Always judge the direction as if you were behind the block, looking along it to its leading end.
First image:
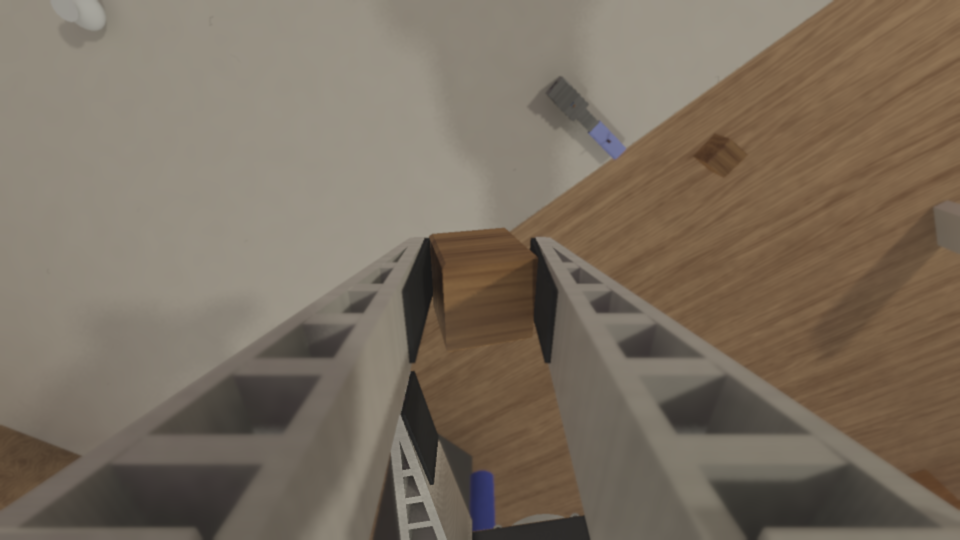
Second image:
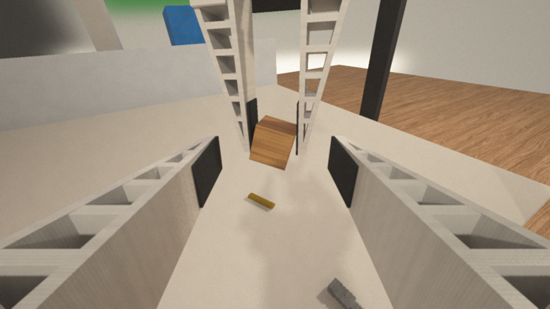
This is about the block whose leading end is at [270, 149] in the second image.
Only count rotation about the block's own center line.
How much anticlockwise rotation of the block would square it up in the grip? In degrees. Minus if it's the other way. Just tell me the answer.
-15
